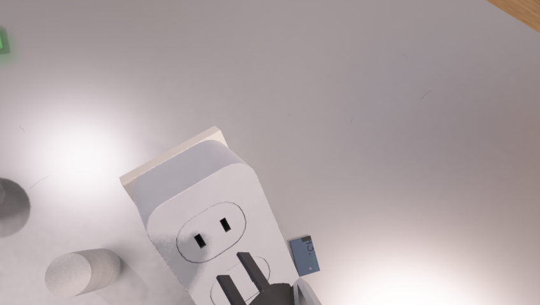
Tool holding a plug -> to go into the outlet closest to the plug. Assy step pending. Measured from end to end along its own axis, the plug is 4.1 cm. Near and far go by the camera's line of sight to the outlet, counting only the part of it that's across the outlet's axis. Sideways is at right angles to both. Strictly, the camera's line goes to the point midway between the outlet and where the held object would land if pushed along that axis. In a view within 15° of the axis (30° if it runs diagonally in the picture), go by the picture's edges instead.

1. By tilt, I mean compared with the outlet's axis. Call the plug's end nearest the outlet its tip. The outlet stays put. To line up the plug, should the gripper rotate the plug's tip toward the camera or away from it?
Rotate the tip 20° away from the camera.

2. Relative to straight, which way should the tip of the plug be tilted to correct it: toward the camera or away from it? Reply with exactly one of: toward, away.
away

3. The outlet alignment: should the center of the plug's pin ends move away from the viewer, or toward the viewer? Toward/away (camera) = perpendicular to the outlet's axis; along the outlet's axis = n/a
away

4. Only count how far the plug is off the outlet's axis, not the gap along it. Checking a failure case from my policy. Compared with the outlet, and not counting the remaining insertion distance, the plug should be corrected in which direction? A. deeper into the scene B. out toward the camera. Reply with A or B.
A

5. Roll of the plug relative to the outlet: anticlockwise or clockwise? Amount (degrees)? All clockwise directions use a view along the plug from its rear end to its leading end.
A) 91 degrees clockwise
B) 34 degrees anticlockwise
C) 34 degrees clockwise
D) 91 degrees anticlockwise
B

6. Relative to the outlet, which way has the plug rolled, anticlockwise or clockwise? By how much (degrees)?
34 degrees anticlockwise

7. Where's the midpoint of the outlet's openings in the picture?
(212, 233)

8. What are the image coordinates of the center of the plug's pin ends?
(232, 264)

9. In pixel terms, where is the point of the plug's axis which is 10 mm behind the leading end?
(245, 285)

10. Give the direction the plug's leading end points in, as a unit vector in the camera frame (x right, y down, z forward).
[-0.54, -0.61, 0.58]

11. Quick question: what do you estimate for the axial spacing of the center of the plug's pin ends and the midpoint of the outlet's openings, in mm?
23.3

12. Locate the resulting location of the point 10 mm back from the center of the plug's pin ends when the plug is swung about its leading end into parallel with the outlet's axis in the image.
(243, 280)

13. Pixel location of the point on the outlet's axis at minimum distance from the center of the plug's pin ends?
(234, 264)

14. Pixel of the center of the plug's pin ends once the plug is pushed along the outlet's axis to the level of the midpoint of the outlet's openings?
(210, 232)
